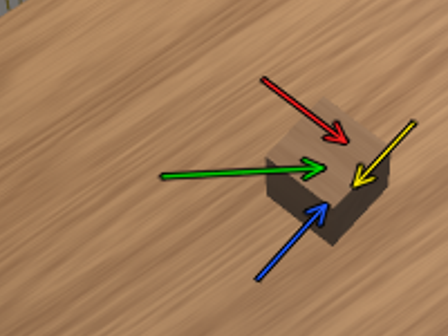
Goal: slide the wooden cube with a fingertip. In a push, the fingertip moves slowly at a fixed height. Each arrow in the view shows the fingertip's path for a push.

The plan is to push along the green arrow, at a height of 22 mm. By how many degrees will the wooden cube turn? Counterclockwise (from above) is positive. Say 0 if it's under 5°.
0
